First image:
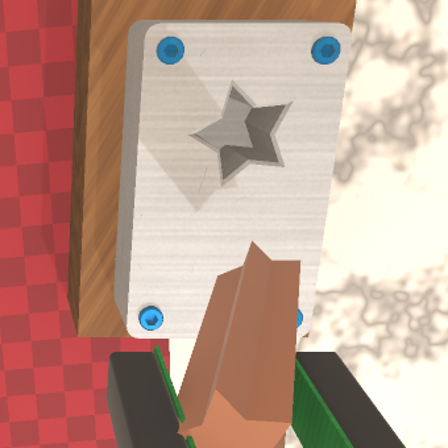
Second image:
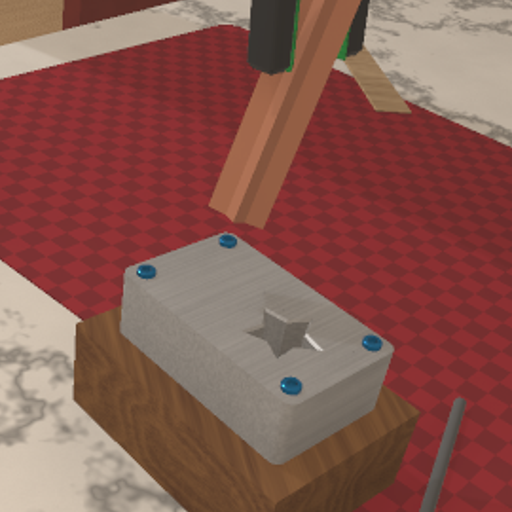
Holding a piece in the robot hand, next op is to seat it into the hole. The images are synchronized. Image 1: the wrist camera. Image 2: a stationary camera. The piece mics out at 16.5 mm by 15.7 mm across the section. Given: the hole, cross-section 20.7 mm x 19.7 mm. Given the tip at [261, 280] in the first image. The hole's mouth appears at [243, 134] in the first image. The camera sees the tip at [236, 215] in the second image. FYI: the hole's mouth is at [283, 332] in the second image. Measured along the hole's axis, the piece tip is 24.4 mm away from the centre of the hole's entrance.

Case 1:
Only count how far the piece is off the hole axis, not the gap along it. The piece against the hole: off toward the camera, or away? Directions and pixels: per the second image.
away

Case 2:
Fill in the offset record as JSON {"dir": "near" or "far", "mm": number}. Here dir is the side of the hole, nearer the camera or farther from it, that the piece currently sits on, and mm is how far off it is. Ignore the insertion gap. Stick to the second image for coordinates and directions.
{"dir": "far", "mm": 17.0}

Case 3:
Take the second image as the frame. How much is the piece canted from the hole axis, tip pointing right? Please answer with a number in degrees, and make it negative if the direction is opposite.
-12

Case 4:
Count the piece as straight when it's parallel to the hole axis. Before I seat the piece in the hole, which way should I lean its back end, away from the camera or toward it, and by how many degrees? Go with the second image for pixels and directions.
Toward the camera, by 16 degrees.

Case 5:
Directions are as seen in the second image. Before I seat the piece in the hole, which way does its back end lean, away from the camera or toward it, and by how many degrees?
Away from the camera, by 16 degrees.

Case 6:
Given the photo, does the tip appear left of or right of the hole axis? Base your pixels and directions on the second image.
left

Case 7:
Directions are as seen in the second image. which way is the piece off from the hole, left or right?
left
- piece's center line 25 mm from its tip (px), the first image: [253, 324]
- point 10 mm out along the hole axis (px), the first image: [257, 142]
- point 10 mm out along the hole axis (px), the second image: [290, 304]
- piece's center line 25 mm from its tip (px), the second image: [271, 131]
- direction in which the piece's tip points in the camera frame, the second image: [-0.36, 0.84, 0.39]
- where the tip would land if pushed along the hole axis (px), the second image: [224, 286]
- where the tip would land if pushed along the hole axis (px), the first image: [229, 246]
